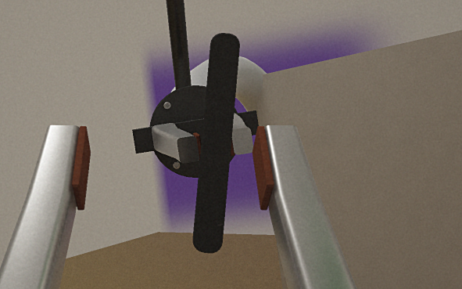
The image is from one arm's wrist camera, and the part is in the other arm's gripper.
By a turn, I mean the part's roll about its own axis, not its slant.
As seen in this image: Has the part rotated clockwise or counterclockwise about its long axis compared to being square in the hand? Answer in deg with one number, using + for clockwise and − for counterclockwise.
14

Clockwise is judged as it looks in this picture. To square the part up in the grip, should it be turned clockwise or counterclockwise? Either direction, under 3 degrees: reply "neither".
Counterclockwise

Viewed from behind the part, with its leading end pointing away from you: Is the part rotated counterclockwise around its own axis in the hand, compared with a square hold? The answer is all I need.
Yes
